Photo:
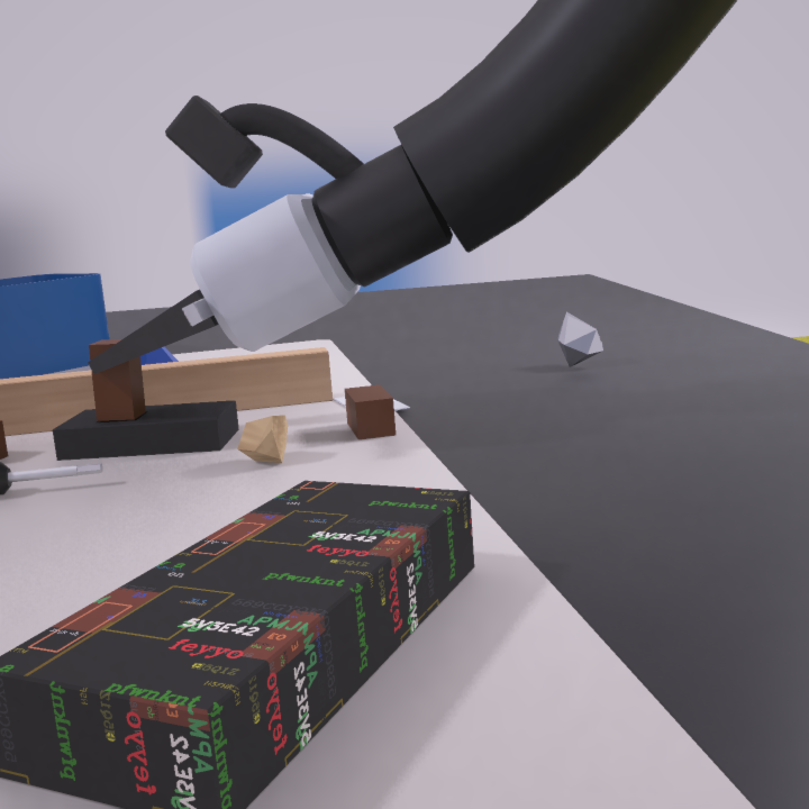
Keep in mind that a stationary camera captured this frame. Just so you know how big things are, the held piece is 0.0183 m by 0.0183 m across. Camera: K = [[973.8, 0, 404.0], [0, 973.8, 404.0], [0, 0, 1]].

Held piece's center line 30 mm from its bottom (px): (115, 355)
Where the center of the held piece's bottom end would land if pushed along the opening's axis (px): (121, 417)
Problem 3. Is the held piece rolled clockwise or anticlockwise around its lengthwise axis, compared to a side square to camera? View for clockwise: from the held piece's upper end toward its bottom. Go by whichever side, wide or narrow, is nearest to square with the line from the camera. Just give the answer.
Clockwise
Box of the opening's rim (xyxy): [96, 411, 146, 422]
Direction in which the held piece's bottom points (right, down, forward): [0.04, 0.98, 0.19]
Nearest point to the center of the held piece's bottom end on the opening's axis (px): (122, 415)
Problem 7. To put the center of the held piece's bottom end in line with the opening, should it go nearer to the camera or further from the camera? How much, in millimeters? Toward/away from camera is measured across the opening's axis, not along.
Unclear from this view: probably between 7.0 mm nearer and 6.0 mm further. I'd look again from closer, or from another side.
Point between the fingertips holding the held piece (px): (102, 362)
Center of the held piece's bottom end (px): (121, 416)
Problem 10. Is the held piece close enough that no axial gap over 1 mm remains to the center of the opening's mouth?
Yes
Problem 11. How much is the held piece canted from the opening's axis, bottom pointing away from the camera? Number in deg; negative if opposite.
-0.5
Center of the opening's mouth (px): (122, 417)
